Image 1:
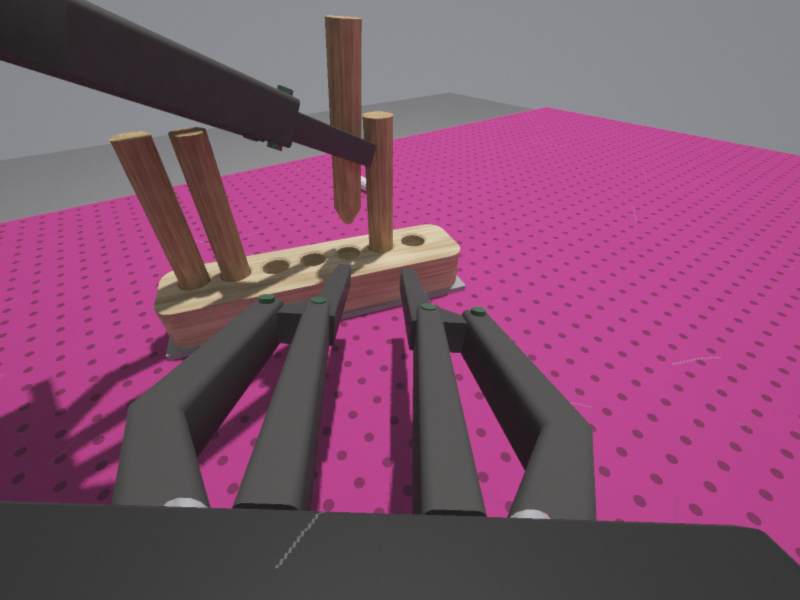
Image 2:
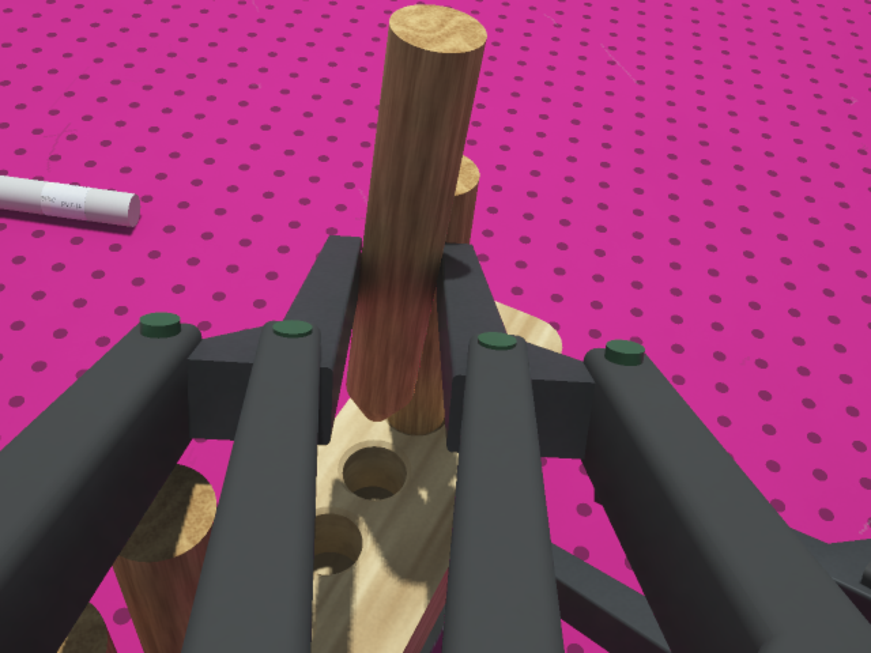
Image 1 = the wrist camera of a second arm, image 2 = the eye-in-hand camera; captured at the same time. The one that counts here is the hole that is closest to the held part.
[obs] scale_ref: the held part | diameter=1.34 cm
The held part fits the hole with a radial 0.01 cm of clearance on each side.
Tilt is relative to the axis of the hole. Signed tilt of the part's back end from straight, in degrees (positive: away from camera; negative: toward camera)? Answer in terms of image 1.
-2°

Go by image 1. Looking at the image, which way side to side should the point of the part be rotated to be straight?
Right

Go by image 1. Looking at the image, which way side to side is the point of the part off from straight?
Left

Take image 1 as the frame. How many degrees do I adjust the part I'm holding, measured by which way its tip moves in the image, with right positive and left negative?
3°

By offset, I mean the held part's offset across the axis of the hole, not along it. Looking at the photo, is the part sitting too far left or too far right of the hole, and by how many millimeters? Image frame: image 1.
Too far right, 1.6 mm

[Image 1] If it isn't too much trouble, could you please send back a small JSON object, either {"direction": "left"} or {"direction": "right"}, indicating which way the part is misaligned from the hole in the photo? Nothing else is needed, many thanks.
{"direction": "right"}

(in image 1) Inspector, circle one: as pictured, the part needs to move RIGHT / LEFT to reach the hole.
Left

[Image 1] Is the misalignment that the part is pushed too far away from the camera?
Yes

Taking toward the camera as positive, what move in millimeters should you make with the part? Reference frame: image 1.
1.8 mm

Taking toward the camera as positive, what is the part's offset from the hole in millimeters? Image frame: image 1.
-1.8 mm
